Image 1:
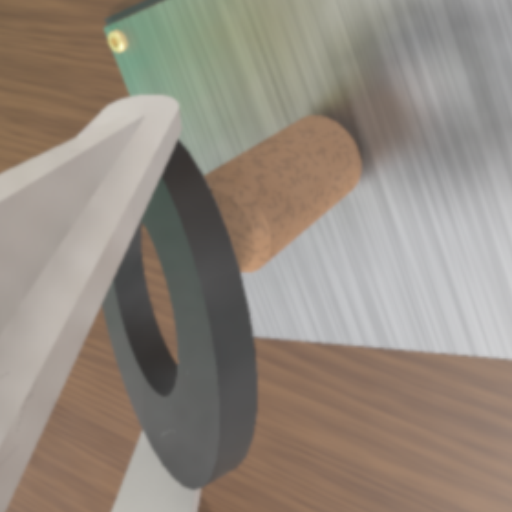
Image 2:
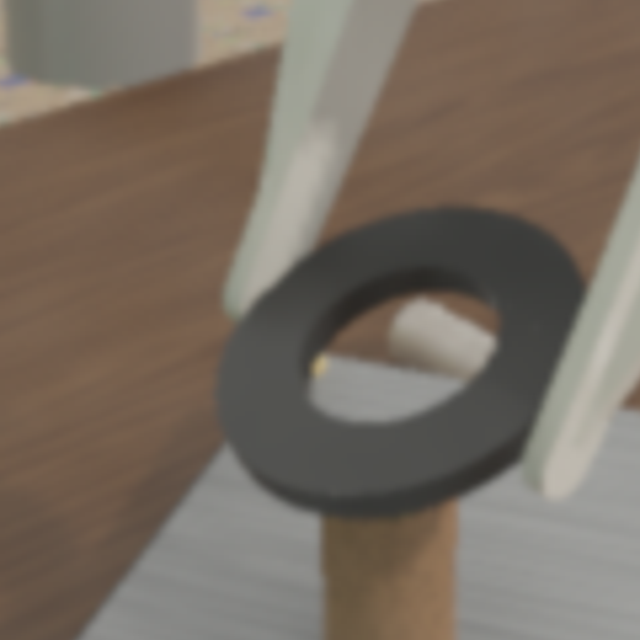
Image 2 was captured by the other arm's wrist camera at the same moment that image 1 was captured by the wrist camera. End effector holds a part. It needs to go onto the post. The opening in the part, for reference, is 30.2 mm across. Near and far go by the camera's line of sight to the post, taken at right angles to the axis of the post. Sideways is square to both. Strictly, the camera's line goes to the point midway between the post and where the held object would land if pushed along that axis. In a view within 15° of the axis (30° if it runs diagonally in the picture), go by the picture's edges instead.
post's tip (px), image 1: (220, 229)
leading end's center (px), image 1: (173, 286)
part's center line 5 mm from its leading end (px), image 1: (143, 297)
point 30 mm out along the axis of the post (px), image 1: (81, 327)
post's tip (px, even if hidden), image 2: (387, 466)
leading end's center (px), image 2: (409, 368)
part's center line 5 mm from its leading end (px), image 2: (398, 344)
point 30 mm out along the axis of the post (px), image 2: (385, 292)
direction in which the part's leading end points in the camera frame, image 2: [0.38, 0.71, 0.59]
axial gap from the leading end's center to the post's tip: 16 mm
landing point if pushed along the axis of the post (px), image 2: (409, 456)
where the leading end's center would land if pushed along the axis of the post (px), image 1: (237, 238)
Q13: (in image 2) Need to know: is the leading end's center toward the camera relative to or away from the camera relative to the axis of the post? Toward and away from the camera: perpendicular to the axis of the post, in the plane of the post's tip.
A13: away
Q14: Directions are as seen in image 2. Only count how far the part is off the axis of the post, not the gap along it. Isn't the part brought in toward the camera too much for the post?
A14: No
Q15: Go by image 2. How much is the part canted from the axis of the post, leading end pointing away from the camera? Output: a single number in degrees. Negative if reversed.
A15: 12
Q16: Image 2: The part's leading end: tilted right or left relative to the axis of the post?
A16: right
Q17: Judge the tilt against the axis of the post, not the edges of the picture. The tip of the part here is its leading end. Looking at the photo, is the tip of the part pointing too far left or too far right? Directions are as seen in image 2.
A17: It's pointing too far right.
